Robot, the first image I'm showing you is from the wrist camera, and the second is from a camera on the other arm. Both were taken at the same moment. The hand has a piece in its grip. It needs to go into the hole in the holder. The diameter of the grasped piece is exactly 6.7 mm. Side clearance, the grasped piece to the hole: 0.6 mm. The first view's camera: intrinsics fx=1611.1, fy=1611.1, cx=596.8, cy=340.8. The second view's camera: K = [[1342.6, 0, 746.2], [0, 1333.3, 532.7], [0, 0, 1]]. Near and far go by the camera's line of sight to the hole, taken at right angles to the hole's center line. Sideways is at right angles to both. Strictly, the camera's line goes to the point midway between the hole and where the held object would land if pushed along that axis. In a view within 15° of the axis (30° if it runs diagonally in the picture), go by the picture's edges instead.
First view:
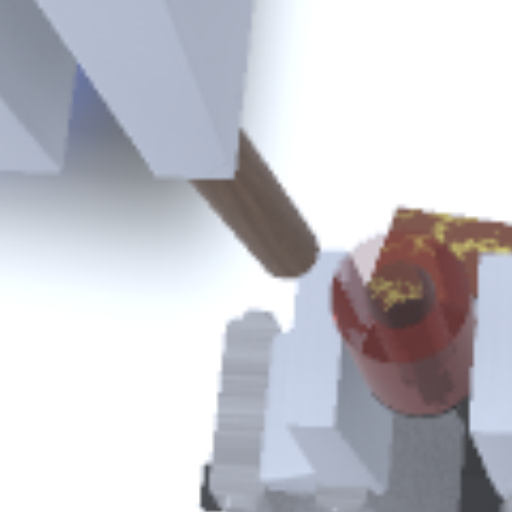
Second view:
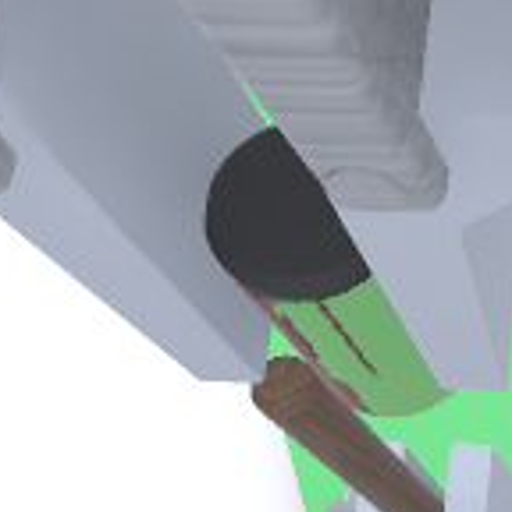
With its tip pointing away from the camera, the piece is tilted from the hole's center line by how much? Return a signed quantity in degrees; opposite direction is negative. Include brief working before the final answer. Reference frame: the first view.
Tip at (288, 250)
20 mm back along its center line: (245, 194)
If it were straight, that would be at (252, 183)
The difference has a component of 7.1 px closer to the camera
At about 9.46 px/mm, that's 7.1 / 9.46 = 0.8 mm
Its tail end leans asin(0.8 / 20) = 2° that way, so its tip points farther from the camera
Answer: 2
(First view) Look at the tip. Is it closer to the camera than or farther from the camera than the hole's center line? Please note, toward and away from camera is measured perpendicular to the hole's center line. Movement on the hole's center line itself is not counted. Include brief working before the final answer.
The first view: tip at (288, 250), hole at (399, 294)
The second view: tip at (283, 387), hole at (398, 343)
Let g be the gap along the axis, d the offset away from the first view's camera, and s the offset to the right in the first view
s ≈ -9.1 mm
In the first view it looks 8.7 mm out along the axis: 0.32 g + 0.94 d + 0.07 s = 8.7
In the second view it looks -2.4 mm out along the axis: 0.47 g + 0.37 d + 0.8 s = -2.4
Solving: g = 3.5 mm, d = 8.7 mm
Answer: Farther
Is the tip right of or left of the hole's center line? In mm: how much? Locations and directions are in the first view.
9.1 mm left
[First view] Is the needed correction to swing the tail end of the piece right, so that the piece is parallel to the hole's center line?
Yes
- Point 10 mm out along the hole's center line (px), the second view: (425, 381)
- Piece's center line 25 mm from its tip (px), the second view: (355, 453)
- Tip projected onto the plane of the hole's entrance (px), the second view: (271, 374)
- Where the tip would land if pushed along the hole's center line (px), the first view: (293, 259)
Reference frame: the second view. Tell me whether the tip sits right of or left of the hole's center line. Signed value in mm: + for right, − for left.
-12.3
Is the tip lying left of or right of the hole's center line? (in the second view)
Left
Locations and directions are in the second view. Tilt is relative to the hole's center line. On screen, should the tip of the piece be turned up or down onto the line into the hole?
up
